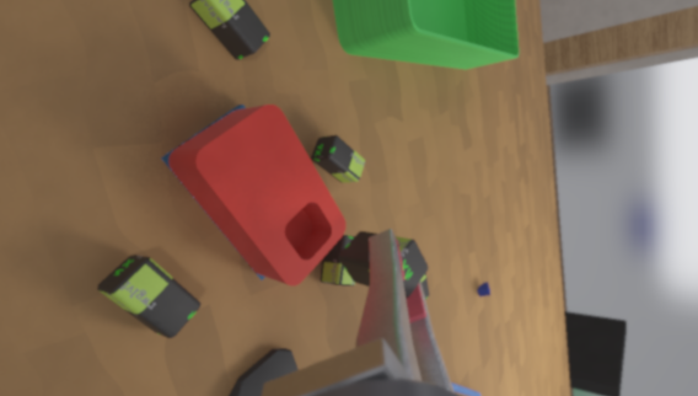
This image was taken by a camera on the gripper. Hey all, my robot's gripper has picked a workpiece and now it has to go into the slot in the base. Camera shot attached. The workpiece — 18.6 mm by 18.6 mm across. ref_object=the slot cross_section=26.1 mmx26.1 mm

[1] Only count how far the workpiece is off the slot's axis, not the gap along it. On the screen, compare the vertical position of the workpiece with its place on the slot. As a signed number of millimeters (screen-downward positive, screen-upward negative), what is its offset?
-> +7.3 mm

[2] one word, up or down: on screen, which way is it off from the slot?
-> down

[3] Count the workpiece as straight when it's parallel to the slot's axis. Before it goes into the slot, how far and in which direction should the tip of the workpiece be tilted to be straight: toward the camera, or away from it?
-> 4° toward the camera

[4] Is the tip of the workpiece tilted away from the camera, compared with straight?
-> Yes

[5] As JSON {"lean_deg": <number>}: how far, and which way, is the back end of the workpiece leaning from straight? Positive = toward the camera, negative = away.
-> {"lean_deg": 4}
